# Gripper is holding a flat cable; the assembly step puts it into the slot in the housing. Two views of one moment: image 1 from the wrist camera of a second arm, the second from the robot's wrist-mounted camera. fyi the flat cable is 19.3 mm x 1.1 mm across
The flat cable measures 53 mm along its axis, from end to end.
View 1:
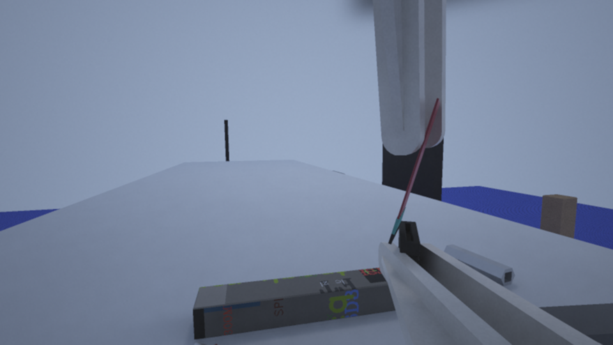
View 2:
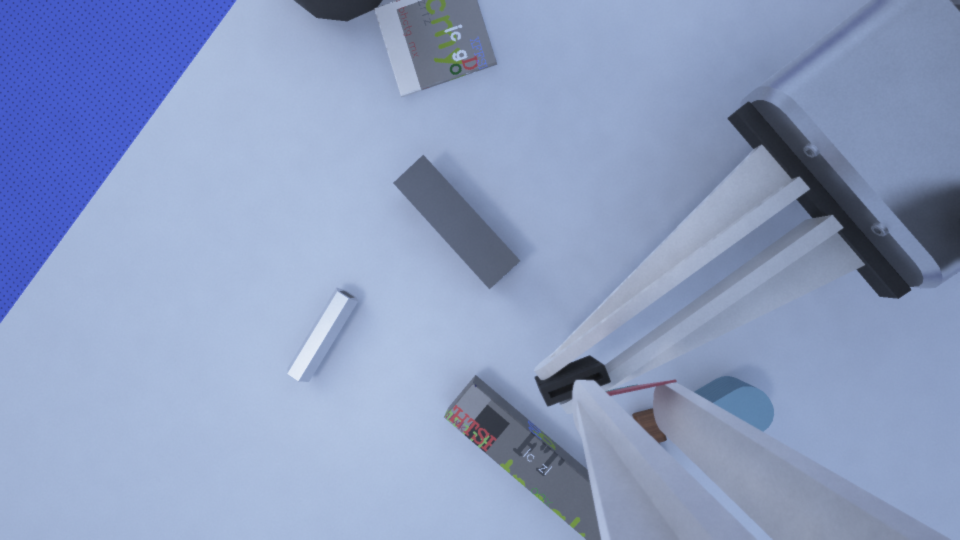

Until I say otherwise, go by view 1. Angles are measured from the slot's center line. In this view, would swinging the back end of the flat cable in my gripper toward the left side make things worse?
No

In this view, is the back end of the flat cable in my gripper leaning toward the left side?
No

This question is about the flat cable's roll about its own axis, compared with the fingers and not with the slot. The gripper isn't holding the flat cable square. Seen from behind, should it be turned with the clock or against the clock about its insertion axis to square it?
It should be turned with the clock.

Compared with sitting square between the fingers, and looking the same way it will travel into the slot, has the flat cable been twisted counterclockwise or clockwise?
counterclockwise

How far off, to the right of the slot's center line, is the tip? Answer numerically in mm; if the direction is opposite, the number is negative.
-5.7

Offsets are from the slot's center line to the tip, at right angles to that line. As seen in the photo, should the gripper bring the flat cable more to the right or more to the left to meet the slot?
It should bring it more to the right.

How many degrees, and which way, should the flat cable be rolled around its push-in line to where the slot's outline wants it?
9° counterclockwise.

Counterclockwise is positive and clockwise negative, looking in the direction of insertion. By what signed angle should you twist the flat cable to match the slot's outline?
+9°

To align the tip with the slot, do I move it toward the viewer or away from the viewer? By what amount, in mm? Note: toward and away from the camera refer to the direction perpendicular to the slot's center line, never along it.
Away, 9.5 mm
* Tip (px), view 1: [393, 235]
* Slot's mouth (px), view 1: [408, 231]
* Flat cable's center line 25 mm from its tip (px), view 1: [413, 175]
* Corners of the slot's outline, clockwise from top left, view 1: [404, 222], [410, 223], [413, 240], [406, 240]
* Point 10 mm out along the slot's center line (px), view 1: [409, 208]
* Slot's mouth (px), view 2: [575, 385]
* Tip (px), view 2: [605, 392]
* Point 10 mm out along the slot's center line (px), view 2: [581, 391]
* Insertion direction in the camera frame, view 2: [0.02, 0.04, 1.00]
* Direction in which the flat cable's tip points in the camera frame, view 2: [0.11, 0.28, 0.96]
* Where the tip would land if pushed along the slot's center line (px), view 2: [605, 391]
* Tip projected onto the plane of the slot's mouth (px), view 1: [393, 238]
